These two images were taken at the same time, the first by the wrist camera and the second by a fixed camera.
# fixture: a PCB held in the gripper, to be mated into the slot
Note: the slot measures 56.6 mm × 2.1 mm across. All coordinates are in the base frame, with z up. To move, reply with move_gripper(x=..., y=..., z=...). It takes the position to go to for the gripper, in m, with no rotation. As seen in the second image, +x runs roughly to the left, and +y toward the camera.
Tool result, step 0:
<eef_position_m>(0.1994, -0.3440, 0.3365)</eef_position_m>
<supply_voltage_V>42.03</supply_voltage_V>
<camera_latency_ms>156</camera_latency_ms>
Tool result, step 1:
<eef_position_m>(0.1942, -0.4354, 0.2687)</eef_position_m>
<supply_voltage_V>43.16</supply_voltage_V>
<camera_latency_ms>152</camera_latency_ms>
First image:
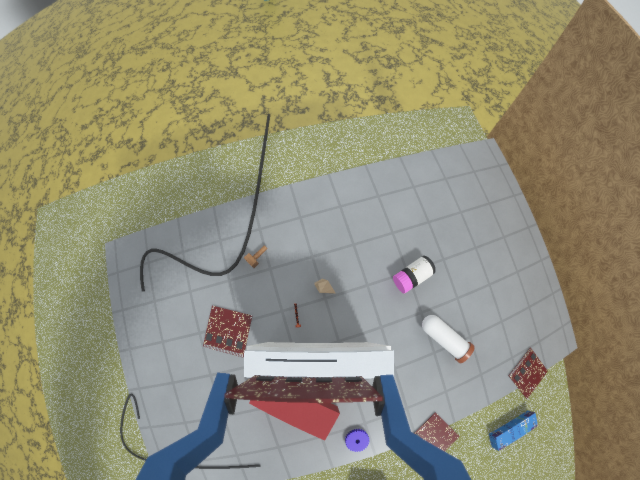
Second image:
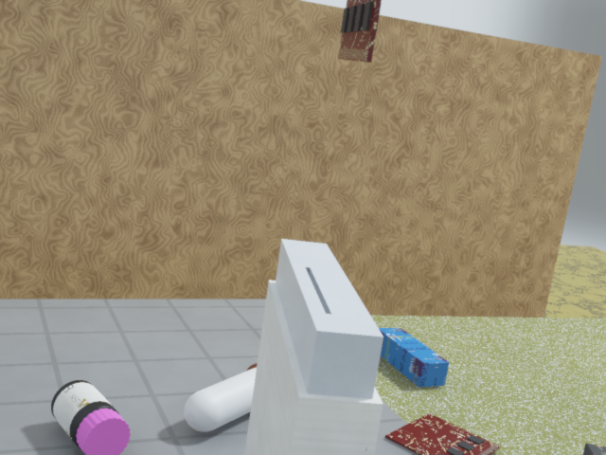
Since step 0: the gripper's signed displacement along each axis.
(-0.0052, -0.0914, -0.0678)
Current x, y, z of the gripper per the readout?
(0.1942, -0.4354, 0.2687)
